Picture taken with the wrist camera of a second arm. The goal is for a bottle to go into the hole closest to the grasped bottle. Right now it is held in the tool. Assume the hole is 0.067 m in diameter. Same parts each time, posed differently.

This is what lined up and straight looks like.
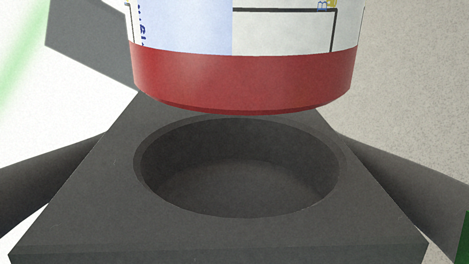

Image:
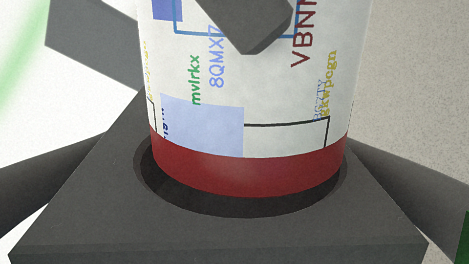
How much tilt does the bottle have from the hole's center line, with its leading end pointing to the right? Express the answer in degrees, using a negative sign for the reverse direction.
0
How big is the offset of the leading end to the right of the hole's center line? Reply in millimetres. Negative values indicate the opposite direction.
2.3
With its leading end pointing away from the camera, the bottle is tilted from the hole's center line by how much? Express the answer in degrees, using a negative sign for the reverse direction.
0

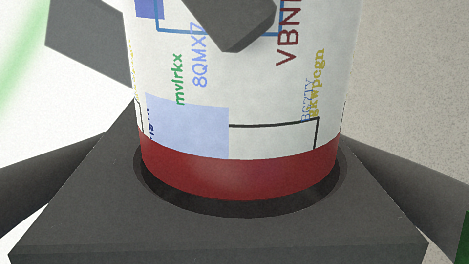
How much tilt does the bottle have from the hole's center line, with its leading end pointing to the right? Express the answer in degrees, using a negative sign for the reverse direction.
0
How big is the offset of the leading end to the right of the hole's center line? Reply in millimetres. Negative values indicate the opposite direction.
-0.5
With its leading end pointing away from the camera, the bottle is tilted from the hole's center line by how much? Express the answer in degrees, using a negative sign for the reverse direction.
0

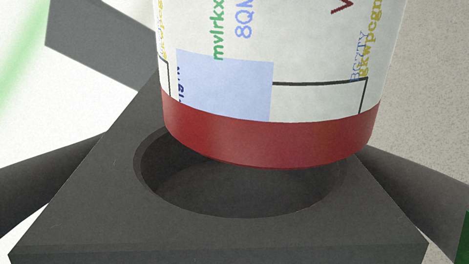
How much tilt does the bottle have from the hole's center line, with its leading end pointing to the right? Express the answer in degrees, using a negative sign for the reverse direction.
-1
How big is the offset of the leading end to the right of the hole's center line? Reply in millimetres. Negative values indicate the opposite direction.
7.9
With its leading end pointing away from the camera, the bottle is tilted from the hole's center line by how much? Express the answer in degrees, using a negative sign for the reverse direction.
2

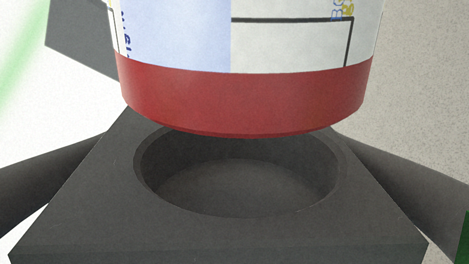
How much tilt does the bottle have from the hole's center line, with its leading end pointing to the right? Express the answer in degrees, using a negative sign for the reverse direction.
0
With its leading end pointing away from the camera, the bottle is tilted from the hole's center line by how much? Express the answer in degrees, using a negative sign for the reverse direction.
2

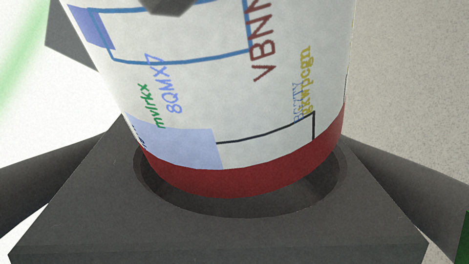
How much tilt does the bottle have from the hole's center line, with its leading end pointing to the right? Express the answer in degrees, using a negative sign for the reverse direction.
10
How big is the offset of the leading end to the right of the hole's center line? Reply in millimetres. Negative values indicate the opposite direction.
-0.1
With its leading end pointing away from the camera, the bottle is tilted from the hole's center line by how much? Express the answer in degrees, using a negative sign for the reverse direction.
19

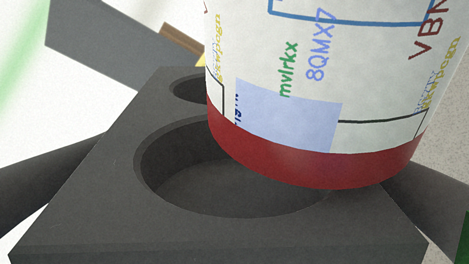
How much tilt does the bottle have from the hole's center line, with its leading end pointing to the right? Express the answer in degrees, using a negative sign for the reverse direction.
-2
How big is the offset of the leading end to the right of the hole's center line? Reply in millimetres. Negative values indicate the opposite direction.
21.2
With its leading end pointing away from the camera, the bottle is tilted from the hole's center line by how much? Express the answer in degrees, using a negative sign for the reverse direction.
12

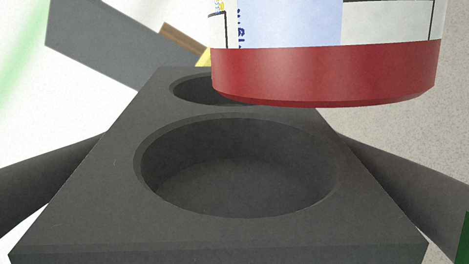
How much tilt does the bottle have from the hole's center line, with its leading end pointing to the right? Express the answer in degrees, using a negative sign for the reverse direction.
5
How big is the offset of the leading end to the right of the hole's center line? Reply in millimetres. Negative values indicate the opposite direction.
22.6
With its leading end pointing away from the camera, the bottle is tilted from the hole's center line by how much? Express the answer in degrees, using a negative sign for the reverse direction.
-7
